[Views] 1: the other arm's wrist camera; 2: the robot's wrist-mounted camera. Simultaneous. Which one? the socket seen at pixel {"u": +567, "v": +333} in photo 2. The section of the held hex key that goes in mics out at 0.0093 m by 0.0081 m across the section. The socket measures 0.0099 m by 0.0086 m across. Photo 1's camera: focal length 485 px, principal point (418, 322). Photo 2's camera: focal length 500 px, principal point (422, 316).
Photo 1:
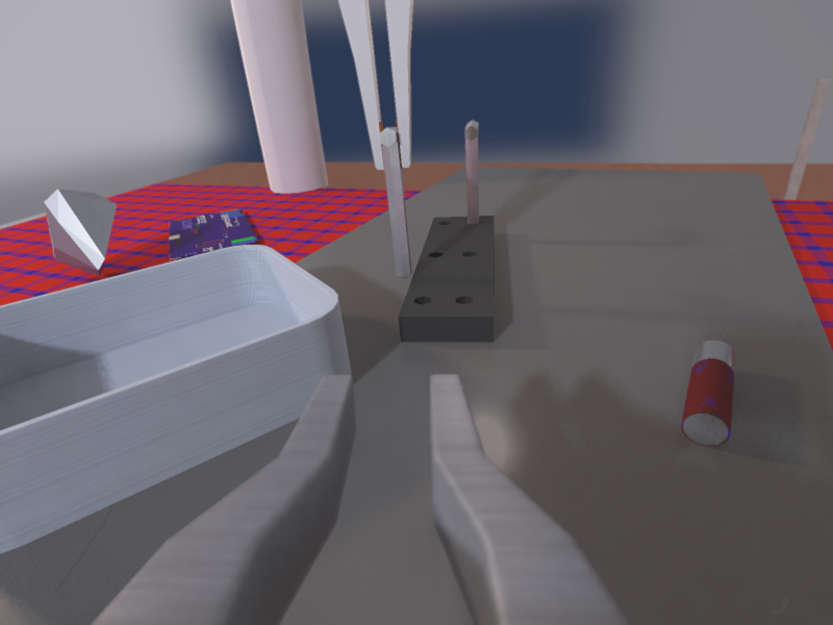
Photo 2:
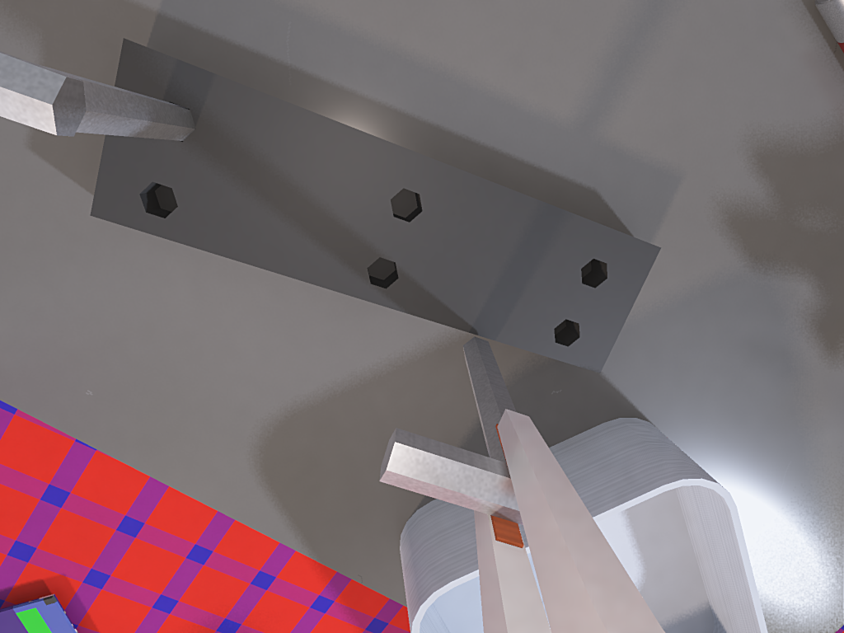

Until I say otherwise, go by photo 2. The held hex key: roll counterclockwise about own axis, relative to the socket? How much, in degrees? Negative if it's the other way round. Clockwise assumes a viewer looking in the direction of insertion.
0.0

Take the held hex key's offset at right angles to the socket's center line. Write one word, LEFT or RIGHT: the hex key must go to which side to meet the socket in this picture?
RIGHT

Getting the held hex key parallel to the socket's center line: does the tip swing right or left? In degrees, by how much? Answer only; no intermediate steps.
Left, 7.3°

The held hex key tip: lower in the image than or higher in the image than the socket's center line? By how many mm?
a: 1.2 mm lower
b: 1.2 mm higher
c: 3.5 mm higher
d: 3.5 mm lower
d

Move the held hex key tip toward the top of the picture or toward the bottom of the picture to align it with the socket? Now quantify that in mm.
Up, 3.5 mm
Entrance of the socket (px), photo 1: (422, 300)
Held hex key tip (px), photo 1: (404, 276)
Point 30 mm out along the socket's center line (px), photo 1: (418, 244)
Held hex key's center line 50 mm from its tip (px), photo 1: (394, 184)
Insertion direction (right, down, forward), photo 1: [0.08, 0.88, 0.48]
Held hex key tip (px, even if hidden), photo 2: (476, 349)
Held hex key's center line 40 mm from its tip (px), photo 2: (495, 408)
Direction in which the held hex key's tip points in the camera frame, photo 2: [-0.01, -0.30, 0.96]
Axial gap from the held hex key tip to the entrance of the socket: 1.6 mm
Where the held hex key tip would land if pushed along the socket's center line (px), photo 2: (475, 347)
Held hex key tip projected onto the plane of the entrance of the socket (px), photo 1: (404, 278)
